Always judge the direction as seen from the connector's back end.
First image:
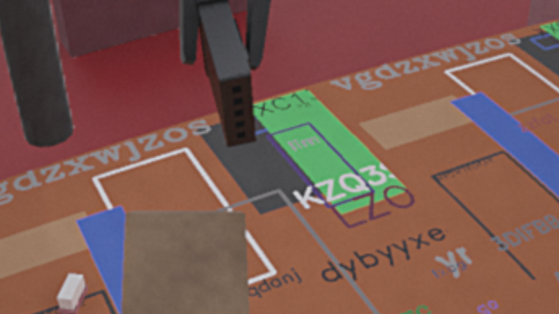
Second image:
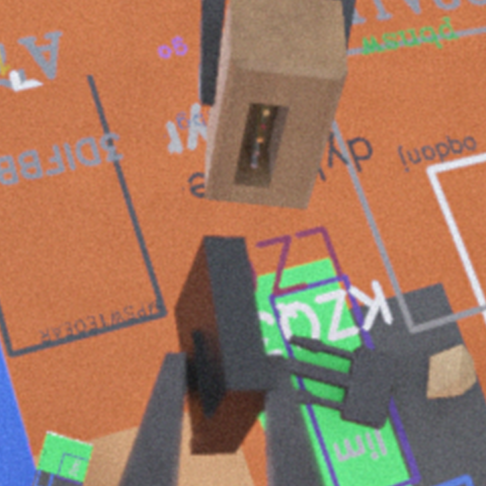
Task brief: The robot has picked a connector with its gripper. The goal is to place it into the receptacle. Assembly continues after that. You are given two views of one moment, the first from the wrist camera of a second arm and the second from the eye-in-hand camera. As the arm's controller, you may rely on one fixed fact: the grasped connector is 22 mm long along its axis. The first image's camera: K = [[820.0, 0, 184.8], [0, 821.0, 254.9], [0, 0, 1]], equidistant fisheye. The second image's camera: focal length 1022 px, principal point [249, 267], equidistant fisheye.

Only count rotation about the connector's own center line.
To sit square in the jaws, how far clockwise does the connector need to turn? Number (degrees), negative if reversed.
-14
